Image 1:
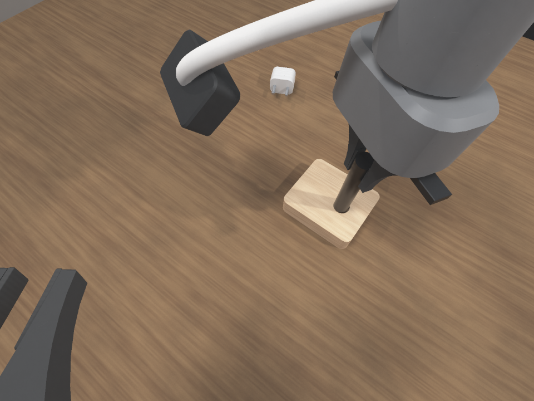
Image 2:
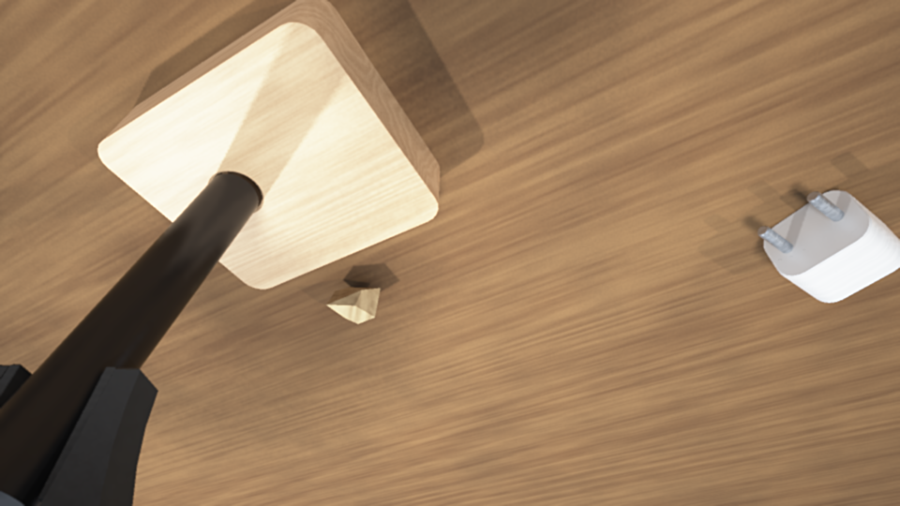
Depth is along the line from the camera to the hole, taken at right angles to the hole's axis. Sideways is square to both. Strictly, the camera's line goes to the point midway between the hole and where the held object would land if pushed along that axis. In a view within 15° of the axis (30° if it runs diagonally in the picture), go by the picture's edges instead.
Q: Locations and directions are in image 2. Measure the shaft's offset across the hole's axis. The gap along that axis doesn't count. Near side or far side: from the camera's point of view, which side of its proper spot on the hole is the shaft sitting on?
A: Near side
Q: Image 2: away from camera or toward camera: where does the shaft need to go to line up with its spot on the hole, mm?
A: away from camera, 0.9 mm
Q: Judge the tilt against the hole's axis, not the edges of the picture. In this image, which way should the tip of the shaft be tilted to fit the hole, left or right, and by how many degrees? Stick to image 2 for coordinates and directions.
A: Left, 7.2 degrees
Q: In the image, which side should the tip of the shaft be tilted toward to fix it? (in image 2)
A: Left
